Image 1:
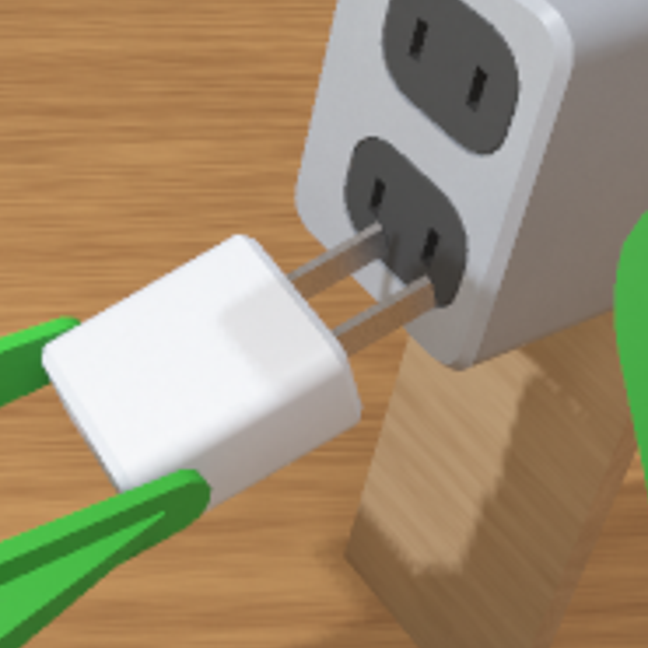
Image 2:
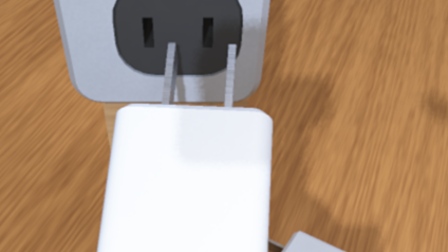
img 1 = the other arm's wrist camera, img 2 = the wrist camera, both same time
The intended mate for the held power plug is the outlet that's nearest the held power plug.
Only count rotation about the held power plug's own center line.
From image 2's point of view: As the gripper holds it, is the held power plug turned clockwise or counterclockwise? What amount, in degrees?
counterclockwise, 3°

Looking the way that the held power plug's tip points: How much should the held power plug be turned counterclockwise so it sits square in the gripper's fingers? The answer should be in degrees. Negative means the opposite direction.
-3

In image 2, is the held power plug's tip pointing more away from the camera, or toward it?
away

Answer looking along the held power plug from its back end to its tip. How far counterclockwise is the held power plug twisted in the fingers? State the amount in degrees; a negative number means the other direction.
3
